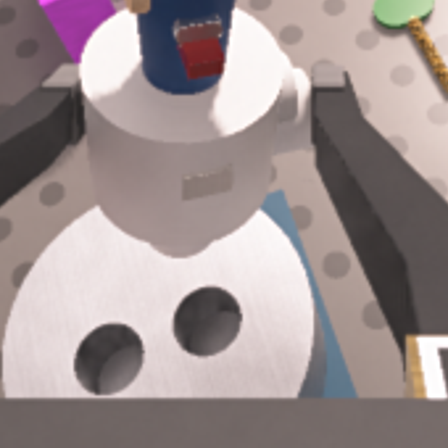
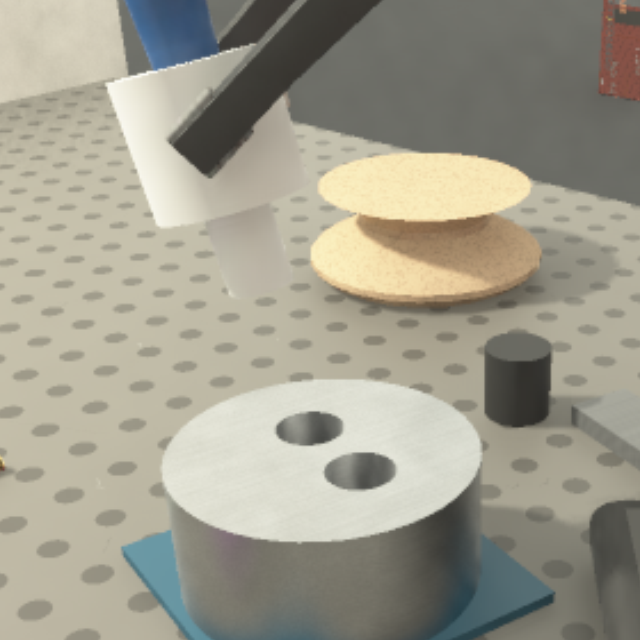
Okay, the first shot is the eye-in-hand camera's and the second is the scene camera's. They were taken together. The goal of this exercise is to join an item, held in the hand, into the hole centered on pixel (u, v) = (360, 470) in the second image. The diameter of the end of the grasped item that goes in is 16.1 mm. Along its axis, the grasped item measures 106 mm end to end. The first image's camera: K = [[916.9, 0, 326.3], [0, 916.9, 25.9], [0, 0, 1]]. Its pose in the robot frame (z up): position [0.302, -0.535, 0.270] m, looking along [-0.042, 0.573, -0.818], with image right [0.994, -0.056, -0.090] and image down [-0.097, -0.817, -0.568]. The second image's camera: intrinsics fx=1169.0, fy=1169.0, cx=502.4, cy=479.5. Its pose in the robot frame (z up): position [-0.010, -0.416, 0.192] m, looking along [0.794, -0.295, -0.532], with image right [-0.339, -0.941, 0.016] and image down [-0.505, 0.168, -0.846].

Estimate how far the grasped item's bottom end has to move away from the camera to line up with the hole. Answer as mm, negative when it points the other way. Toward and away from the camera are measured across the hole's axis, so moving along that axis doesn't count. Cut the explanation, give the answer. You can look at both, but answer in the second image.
-23.4
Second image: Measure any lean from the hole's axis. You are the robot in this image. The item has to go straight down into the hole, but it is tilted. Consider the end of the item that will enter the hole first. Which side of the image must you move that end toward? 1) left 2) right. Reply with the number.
1
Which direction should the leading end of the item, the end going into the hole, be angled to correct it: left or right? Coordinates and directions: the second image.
left
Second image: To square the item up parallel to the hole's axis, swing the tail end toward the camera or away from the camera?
toward
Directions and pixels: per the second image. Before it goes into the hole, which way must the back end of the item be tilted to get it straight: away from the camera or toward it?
The back end must be tilted 10.6° toward the camera.
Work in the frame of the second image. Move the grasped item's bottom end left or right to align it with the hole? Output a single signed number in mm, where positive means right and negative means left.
+20.0
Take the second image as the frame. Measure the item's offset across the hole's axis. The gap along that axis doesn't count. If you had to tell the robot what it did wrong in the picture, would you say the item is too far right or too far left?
I'd say it's too far left.
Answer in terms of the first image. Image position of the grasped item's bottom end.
[181, 228]
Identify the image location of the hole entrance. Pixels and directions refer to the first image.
[109, 358]
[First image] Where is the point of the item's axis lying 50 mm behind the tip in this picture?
[183, 75]
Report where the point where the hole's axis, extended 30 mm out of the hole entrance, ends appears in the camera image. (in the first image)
[70, 321]
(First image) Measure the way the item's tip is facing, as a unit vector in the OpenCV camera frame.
[-0.12, 0.72, 0.68]
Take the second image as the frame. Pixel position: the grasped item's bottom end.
[262, 287]
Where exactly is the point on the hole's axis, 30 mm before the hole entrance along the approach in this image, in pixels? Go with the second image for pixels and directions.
[354, 360]
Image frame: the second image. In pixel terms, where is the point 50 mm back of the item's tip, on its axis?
[191, 75]
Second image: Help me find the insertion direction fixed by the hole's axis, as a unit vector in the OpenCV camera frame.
[-0.02, 0.85, 0.53]
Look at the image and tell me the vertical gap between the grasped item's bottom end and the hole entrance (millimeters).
39.5 mm
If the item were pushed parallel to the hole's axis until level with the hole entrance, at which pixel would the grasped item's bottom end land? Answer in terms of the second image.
[276, 429]
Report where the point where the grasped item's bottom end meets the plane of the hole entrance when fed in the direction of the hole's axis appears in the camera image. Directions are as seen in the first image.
[214, 287]
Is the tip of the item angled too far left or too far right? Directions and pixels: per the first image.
Too far left
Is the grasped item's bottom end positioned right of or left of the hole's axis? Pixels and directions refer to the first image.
right
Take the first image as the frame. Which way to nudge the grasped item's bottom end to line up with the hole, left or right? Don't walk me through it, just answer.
left
